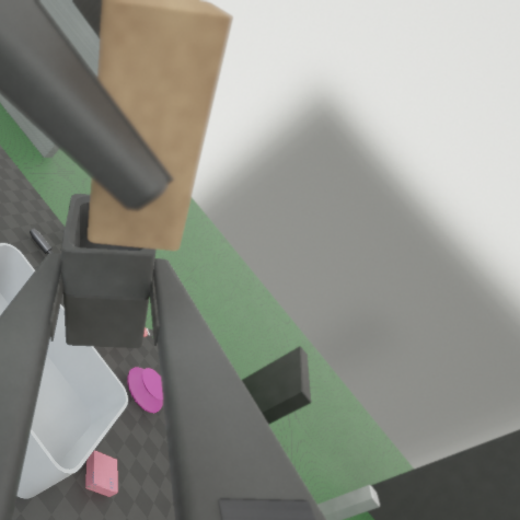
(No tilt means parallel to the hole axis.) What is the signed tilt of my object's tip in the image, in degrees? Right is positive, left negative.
-3°
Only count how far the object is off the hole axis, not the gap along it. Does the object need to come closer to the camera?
No.
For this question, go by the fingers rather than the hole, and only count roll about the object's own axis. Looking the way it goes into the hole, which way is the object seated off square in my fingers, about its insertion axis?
Counterclockwise
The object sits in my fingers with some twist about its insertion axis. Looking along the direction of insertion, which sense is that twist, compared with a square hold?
Counterclockwise
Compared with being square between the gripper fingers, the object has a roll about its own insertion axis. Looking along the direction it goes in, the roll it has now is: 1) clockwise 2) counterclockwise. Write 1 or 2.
2
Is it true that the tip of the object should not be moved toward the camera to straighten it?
Yes
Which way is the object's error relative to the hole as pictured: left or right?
Right
